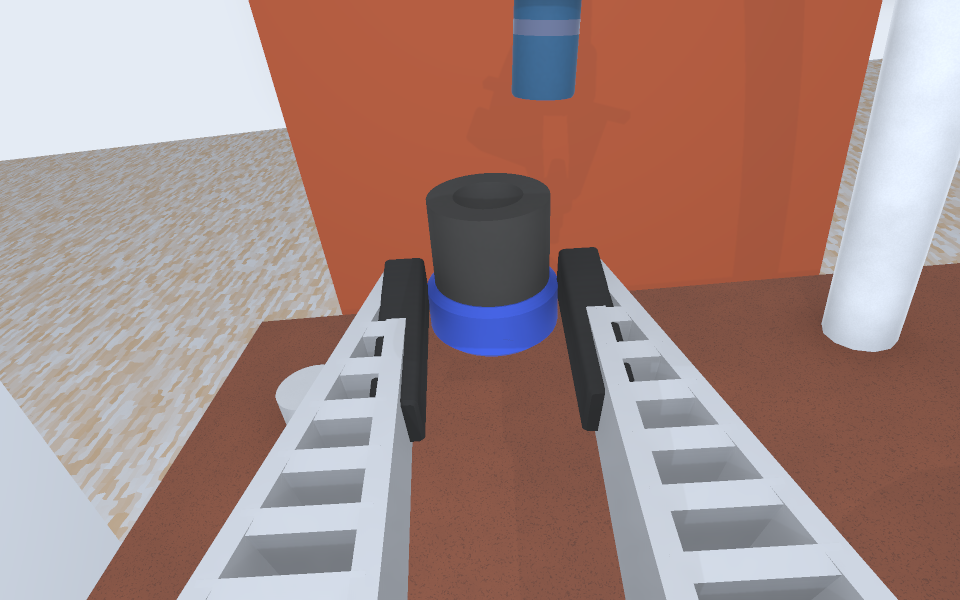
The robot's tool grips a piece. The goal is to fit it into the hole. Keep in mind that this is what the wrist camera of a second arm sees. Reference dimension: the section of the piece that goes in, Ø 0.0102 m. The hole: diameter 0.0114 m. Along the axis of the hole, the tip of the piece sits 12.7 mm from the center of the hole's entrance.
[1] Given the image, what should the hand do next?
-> Tilt the piece's back end 3 degrees left and 4 degrees closer to the camera, pivoting on its tip. Move the piece 9.2 mm left and 10.2 mm closer to the camera. Then guide it straight in.
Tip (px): (542, 95)
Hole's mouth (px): (487, 194)
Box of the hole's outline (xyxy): [452, 181, 523, 209]
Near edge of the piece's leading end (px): (544, 100)
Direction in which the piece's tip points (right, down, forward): [0.00, 0.88, 0.48]
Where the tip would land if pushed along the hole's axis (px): (542, 170)
